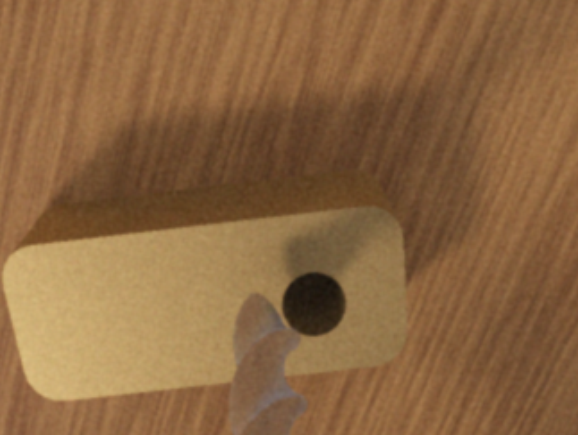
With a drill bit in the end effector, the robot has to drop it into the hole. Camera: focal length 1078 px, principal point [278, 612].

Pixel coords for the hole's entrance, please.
[314, 304]
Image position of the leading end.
[266, 322]
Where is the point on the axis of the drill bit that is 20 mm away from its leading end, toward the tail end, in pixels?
[267, 375]
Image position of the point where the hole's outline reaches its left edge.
[282, 307]
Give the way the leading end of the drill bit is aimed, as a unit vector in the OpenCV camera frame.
[-0.02, -0.54, 0.84]
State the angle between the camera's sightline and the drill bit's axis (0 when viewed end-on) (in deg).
17
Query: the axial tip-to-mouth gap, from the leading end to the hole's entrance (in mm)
9
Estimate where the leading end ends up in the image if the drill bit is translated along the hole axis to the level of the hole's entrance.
[266, 301]
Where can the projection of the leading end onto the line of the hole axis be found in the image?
[317, 326]
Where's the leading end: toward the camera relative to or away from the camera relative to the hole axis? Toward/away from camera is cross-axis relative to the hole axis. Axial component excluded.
Toward
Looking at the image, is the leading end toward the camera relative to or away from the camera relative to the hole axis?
Toward
